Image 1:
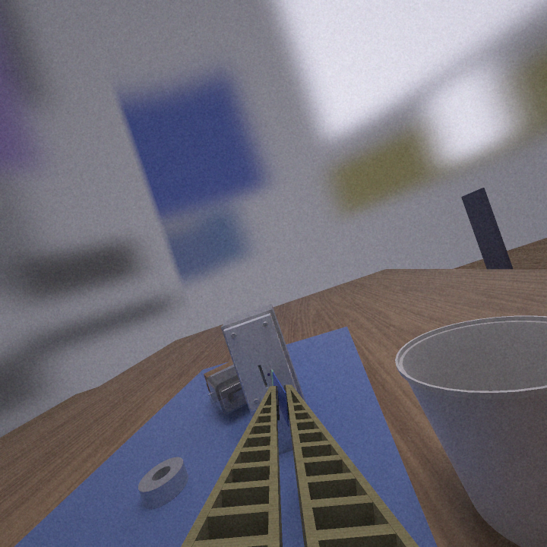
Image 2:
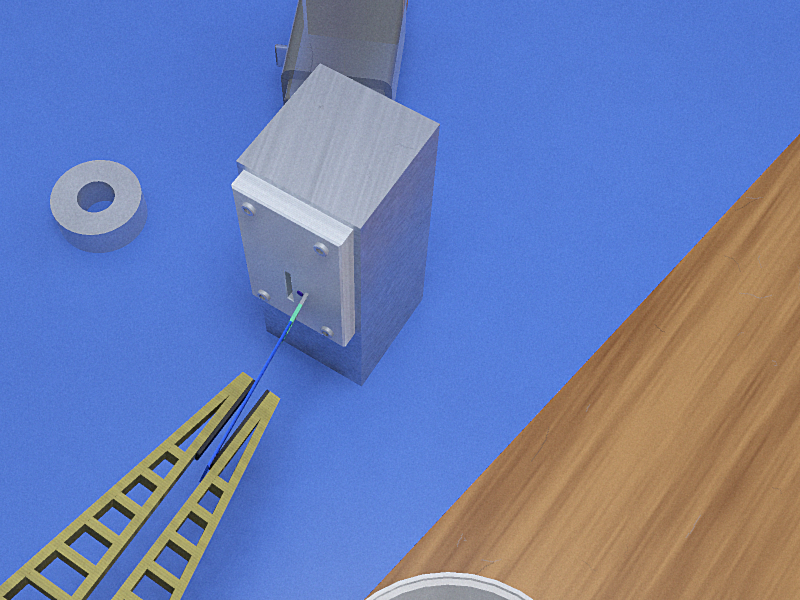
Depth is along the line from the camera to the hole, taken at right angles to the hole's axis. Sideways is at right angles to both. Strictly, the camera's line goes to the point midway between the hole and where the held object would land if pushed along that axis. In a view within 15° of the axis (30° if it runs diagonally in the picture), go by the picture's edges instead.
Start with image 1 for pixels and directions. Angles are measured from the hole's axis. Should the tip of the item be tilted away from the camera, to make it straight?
No
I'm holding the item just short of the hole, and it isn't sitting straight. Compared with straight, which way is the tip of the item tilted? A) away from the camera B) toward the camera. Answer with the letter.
A
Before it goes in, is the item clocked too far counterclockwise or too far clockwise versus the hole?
clockwise
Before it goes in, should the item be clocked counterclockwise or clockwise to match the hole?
counterclockwise
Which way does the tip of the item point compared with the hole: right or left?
Left
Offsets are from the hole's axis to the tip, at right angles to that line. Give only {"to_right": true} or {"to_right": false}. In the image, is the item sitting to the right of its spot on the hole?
{"to_right": true}
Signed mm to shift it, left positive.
6.0 mm
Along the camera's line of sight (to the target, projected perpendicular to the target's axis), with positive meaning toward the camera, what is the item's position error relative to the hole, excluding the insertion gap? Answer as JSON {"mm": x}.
{"mm": -1.7}
